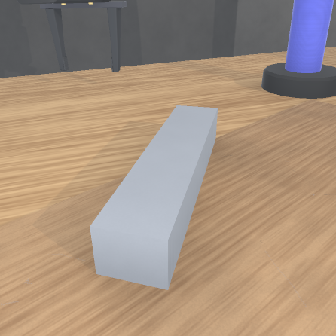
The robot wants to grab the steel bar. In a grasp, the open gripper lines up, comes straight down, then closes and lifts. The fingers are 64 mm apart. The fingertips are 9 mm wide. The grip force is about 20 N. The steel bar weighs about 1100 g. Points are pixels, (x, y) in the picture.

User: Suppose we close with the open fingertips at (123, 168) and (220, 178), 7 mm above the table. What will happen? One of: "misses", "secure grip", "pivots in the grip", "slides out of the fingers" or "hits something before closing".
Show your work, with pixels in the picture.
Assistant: Way in: clear.
The fingers overlap it by 20 mm from their tips.
Width at the pads: 33 mm
Once gripped, the pads press on it head-on.
Weight: about 1100 g
Center of mass: (173, 168), 4 mm horizontally from the middle of where it's gripped
The pads can hold that.
Answer: secure grip
